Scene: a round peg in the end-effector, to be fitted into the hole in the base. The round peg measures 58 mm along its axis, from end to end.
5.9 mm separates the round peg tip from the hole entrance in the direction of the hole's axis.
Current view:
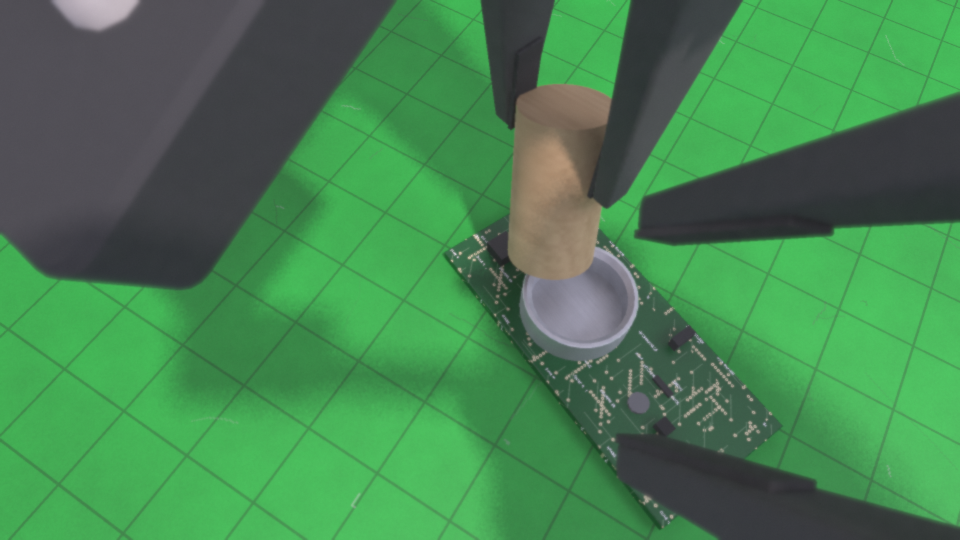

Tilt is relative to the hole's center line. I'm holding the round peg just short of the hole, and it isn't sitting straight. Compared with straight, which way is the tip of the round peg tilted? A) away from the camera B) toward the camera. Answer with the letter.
B
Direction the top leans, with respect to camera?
Away from the camera.
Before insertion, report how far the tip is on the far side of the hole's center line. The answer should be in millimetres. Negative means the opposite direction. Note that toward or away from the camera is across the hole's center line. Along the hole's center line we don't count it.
9.4
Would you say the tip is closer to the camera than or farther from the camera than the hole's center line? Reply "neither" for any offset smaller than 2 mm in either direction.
Farther
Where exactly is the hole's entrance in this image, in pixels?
(580, 293)
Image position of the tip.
(550, 251)
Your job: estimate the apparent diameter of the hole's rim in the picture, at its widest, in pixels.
98 px
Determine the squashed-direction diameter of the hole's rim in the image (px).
85 px
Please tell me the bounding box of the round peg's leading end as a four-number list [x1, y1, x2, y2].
[507, 226, 593, 279]
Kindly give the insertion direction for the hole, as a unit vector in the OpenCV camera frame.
[-0.03, 0.47, 0.88]
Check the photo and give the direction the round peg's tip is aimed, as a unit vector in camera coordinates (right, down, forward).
[-0.02, 0.77, 0.64]
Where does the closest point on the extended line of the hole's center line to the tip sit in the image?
(583, 285)
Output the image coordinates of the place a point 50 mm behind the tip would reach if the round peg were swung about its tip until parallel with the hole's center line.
(571, 169)
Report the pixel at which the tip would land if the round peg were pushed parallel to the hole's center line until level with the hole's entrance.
(548, 259)
